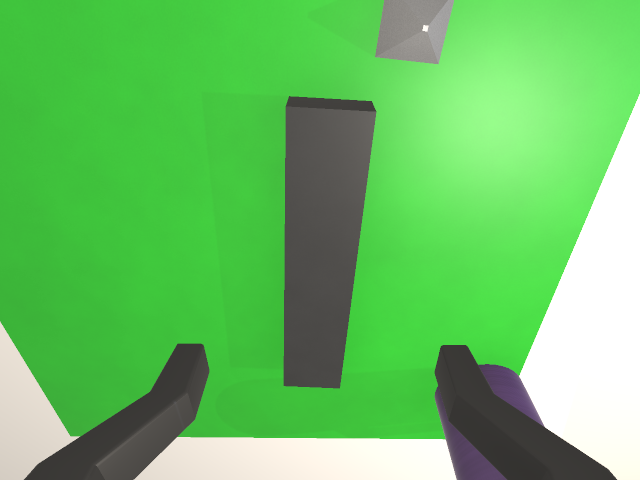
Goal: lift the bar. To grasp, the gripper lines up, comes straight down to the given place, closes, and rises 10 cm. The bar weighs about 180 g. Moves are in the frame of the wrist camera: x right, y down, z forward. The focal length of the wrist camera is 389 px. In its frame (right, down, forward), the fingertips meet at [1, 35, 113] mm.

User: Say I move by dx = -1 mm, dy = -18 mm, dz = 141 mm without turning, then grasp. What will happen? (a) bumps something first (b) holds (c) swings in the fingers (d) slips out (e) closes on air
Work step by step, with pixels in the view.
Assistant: Open fingertips: [268, 265] and [371, 265]
Their height above the table: 9 mm
Way in: clear.
The fingers overlap it by 12 mm from their tips.
Width at the pads: 44 mm
Once gripped, the pads press on it head-on.
Weight: about 180 g
Center of mass: [319, 270], 3 mm horizontally from the middle of where it's gripped
The pads can hold that.
Answer: b

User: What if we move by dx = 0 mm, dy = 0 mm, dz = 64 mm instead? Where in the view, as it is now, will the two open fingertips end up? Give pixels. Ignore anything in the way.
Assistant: [247, 315] and [394, 316]

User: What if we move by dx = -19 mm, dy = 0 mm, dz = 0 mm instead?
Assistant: [143, 358] and [373, 360]
